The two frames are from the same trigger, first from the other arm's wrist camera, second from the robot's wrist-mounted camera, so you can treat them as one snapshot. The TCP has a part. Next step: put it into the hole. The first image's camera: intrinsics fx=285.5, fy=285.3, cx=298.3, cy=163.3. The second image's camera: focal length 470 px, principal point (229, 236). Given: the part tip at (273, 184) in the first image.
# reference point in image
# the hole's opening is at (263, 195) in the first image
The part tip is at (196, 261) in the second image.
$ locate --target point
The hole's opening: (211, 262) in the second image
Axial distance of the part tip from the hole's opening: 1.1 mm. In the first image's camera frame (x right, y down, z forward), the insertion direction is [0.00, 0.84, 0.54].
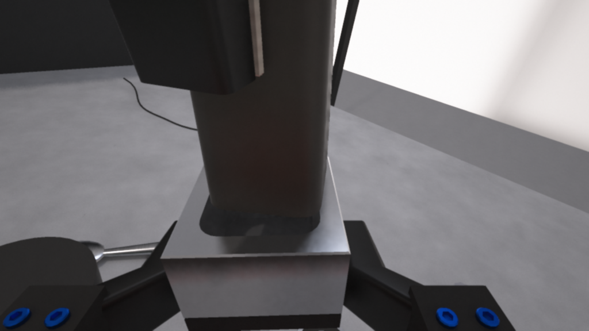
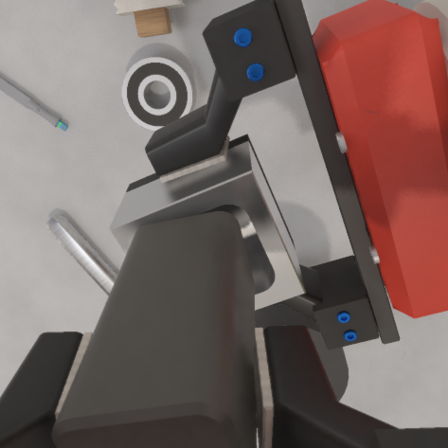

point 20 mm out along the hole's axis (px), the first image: (257, 125)
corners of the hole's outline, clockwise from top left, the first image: (219, 166), (313, 164), (322, 234), (193, 237)
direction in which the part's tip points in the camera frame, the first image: [0.00, 0.86, 0.50]
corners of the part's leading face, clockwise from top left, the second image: (135, 228), (231, 210), (252, 291), (164, 305)
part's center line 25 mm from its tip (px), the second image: (184, 325)
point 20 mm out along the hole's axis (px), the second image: (208, 310)
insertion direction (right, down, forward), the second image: [0.00, -0.49, 0.87]
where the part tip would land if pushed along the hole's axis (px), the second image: (196, 258)
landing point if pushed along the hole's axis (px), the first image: (274, 187)
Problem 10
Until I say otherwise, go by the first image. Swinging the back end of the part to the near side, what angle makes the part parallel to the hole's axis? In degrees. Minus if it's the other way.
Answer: 2
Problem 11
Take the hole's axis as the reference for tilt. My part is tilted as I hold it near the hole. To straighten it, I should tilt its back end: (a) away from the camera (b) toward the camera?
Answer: b
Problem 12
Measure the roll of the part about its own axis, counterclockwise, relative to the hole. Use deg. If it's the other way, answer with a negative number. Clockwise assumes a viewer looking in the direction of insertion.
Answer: -11
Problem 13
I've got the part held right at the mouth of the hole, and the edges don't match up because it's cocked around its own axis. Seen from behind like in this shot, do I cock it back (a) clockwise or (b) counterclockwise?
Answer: b
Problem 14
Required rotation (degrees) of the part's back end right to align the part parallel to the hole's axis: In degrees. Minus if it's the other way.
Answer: 0
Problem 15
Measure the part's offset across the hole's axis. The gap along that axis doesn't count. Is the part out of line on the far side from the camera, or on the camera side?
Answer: On the far side from the camera, 2.8 mm.
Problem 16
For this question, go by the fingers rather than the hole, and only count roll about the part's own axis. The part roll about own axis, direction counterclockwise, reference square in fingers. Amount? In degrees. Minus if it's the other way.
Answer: 12
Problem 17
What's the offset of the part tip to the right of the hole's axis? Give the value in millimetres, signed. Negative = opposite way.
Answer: 3.0
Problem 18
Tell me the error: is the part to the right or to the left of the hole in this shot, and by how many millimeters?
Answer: To the right, 3.0 millimeters
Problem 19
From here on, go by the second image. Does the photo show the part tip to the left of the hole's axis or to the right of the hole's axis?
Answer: left
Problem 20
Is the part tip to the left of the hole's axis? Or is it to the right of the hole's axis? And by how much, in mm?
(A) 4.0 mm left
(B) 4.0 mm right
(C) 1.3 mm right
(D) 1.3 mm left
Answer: A
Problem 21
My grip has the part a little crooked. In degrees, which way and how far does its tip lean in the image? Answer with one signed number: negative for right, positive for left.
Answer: -2°
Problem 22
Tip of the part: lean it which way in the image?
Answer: Left
